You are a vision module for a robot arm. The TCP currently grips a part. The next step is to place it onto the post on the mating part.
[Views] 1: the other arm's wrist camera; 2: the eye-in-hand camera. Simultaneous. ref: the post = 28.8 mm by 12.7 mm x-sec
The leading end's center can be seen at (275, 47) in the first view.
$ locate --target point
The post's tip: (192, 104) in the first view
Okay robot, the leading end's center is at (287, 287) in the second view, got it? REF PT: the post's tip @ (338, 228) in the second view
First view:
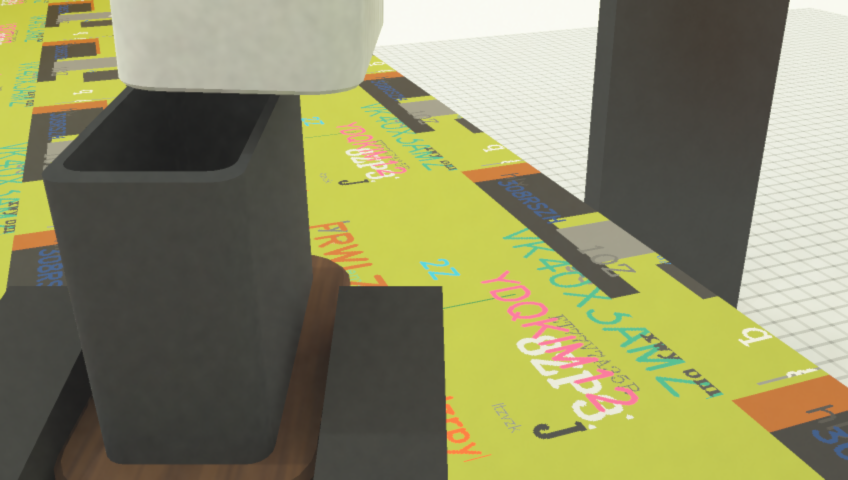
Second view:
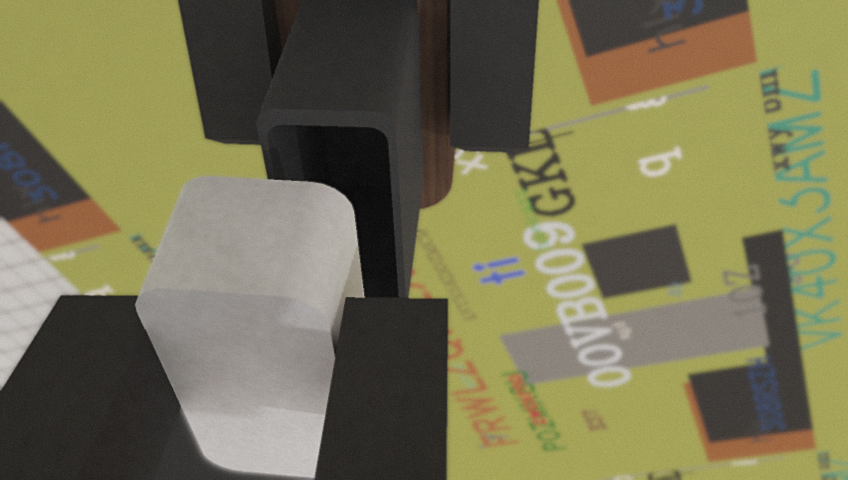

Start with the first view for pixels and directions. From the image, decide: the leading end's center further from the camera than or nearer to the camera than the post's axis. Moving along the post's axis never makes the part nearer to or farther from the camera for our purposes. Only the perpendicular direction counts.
further

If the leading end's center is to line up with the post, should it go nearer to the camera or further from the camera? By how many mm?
nearer, 4.7 mm

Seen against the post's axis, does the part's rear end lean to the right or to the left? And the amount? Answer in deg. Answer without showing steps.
right, 3°

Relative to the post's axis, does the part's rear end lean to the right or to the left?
right

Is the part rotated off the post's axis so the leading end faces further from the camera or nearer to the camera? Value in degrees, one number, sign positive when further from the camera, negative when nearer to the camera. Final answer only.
-5

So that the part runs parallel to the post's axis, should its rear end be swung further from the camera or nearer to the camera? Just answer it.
nearer

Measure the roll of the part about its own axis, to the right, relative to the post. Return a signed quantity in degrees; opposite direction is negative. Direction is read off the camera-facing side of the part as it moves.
-1

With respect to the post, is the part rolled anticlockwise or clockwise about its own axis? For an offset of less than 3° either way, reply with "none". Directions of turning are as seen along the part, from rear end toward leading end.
none

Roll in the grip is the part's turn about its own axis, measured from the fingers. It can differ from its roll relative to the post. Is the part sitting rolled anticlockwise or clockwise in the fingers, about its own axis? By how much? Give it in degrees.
0°

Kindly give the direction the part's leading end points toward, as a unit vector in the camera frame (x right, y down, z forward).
[-0.03, 0.92, 0.39]

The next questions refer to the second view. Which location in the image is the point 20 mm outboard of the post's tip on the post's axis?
(301, 392)

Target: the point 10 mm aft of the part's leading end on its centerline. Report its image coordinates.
(265, 370)

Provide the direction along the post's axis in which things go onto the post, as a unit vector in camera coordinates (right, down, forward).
[0.08, -0.69, 0.72]

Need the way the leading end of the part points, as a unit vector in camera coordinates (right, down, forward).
[0.10, -0.75, 0.65]

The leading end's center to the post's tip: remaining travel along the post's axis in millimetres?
2.7 mm

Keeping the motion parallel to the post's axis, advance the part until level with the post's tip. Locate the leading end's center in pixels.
(292, 269)

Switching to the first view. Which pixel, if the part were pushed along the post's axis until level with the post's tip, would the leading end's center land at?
(277, 80)

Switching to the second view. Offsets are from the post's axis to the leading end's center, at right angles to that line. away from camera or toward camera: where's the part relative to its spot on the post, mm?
away from camera, 7.5 mm

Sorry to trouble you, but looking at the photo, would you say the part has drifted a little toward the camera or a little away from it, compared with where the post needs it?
away

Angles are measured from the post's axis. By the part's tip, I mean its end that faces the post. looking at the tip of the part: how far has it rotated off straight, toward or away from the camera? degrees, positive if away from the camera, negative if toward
-5°

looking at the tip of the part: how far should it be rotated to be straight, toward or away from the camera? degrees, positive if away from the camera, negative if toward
+5°
